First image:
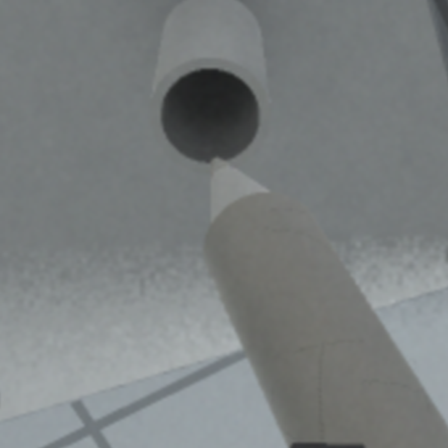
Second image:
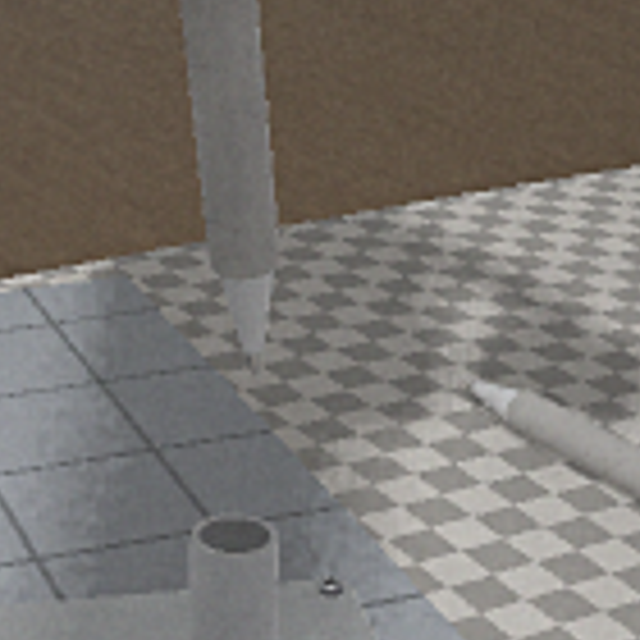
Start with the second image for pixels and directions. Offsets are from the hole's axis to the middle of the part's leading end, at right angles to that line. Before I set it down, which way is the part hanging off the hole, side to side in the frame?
Right

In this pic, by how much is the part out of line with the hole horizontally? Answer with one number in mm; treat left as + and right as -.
-3.0 mm

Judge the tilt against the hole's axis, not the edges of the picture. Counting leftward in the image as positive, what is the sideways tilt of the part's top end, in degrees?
6°

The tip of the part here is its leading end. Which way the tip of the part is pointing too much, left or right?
It points too much to the right.

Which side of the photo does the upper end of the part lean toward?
The left.

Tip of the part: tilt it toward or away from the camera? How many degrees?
Toward, 11°

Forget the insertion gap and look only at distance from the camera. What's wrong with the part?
Too close to the camera.

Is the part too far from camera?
No

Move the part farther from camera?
Yes
